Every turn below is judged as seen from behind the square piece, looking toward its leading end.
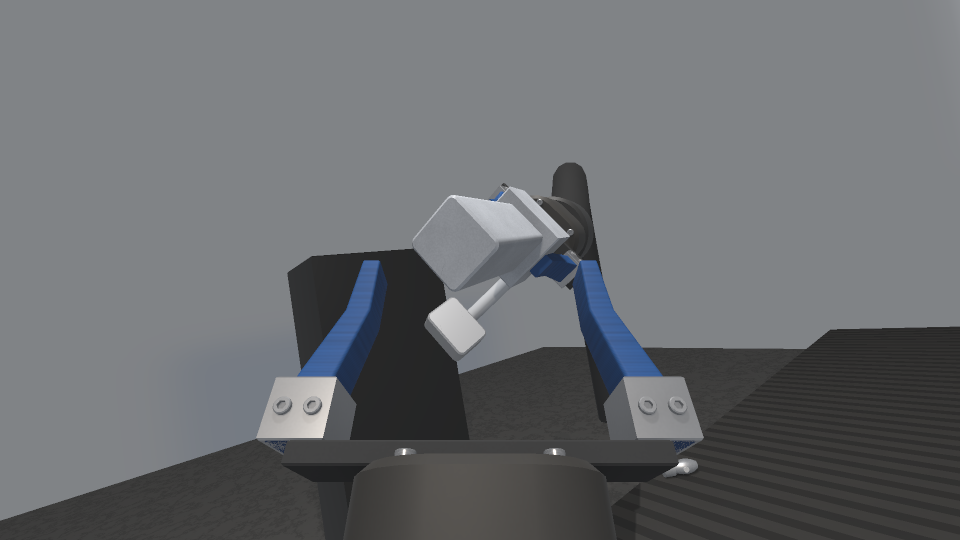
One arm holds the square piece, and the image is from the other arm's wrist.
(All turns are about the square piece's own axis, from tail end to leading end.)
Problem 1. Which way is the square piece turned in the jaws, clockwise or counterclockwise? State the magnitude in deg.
Counterclockwise, 1 degree
